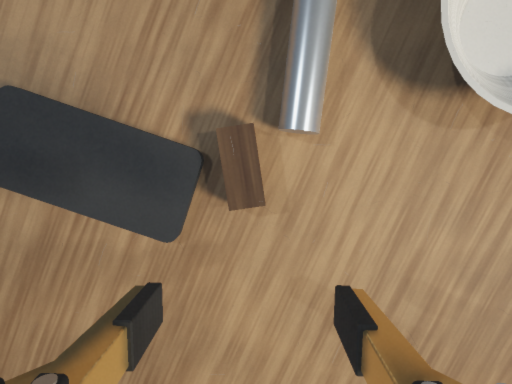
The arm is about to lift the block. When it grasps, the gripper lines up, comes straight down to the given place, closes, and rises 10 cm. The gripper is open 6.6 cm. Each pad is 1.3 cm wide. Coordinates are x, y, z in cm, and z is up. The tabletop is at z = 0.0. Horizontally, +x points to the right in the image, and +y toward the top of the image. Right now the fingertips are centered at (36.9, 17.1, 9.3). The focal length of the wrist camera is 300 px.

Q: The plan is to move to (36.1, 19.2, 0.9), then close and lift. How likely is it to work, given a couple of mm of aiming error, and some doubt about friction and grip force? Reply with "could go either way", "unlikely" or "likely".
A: could go either way

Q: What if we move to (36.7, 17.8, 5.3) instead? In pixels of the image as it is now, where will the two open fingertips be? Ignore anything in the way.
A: (183, 253) and (310, 254)

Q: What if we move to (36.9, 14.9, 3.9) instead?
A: (195, 292) and (309, 294)

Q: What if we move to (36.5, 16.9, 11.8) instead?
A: (122, 348) and (338, 353)

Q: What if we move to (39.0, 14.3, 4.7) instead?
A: (228, 311) and (348, 313)

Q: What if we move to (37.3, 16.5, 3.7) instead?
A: (200, 265) and (315, 267)

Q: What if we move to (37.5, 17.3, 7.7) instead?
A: (187, 281) and (337, 283)

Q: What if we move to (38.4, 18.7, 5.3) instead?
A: (216, 234) and (345, 236)

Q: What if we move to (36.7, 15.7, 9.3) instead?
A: (157, 337) and (325, 340)
